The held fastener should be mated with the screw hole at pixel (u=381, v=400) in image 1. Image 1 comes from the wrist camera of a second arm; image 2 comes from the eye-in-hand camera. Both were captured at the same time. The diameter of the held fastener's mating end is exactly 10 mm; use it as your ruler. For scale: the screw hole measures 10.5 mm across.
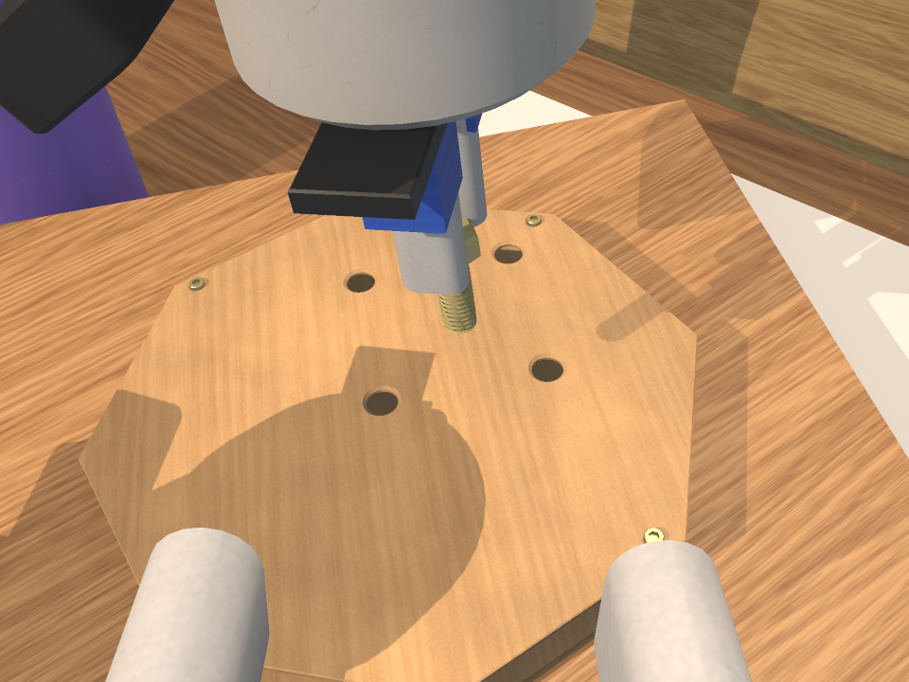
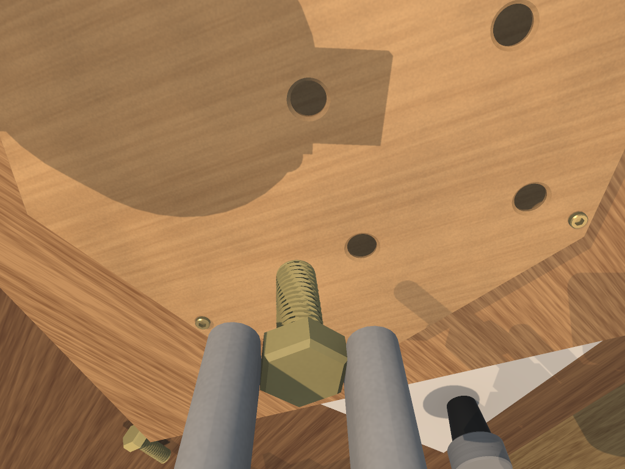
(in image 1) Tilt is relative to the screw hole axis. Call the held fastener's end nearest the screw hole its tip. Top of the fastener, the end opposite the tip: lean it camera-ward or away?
Camera-ward

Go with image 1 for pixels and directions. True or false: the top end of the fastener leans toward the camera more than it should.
False

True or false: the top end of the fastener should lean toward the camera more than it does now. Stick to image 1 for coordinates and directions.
True

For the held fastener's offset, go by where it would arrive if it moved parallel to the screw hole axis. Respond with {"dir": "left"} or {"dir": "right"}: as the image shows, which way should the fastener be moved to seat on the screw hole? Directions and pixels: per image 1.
{"dir": "left"}

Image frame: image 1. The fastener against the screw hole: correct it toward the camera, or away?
away

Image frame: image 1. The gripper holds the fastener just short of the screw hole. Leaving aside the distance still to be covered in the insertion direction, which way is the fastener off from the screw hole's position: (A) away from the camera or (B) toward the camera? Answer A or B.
B
